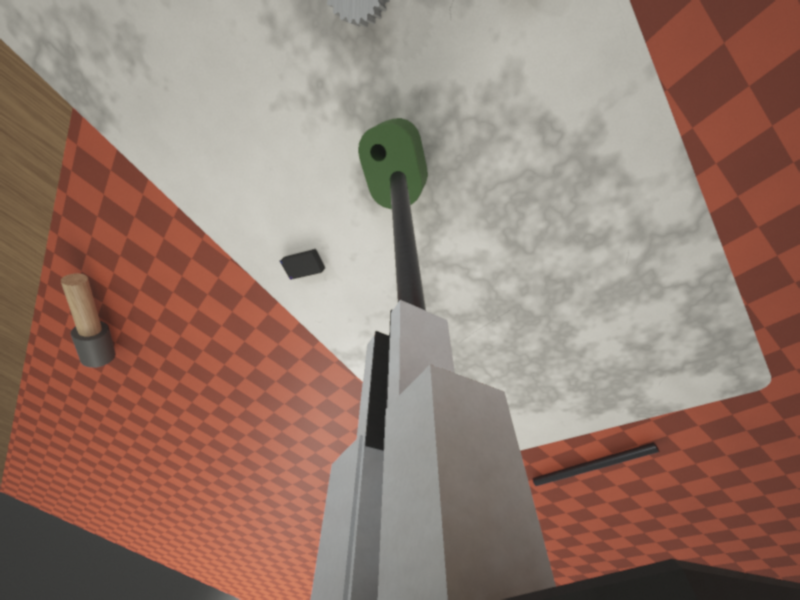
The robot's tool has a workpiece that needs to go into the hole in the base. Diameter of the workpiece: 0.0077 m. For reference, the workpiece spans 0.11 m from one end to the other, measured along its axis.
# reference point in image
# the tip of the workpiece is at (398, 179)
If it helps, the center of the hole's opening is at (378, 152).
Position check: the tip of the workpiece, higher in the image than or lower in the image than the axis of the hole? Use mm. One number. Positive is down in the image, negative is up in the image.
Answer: +8
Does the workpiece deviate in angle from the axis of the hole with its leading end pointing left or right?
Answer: left
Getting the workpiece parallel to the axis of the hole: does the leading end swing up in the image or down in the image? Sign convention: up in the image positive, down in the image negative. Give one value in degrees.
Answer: -9
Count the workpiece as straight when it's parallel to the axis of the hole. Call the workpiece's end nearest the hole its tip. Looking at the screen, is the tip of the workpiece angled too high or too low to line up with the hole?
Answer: Too high
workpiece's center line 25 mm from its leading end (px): (400, 206)
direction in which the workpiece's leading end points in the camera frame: [-0.07, -0.68, 0.73]
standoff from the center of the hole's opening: 14 mm
